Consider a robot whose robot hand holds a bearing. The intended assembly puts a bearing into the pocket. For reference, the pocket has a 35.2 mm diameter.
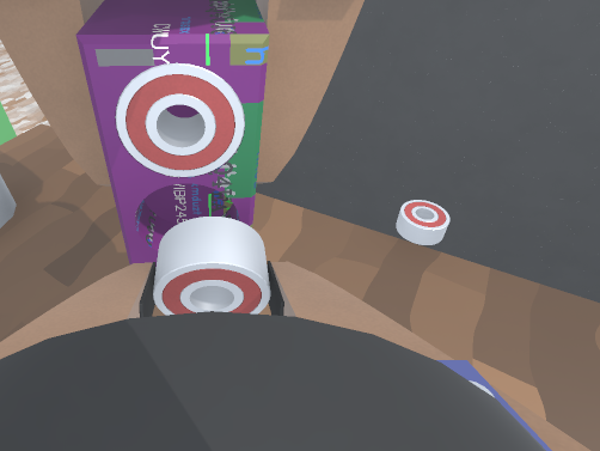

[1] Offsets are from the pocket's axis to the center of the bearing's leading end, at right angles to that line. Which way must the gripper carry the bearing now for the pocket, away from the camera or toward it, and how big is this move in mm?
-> Toward the camera, 5.6 mm.
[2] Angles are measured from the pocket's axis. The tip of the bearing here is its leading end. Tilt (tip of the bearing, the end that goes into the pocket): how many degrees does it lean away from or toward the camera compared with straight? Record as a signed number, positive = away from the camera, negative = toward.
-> -2°
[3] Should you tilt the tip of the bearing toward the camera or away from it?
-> away
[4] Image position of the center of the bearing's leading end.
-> (211, 253)
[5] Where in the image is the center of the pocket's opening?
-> (187, 224)
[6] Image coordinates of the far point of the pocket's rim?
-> (188, 258)
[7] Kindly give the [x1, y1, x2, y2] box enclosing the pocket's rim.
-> [134, 183, 239, 258]
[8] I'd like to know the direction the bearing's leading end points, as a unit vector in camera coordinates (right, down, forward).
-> [-0.02, -0.67, 0.74]
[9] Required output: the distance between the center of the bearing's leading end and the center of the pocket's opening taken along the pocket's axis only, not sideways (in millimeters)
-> 7.8
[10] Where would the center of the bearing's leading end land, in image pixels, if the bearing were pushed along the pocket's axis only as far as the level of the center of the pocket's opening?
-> (211, 235)
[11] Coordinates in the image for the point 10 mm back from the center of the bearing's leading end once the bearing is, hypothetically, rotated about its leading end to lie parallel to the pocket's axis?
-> (212, 277)
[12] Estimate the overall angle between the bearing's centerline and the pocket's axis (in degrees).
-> 2
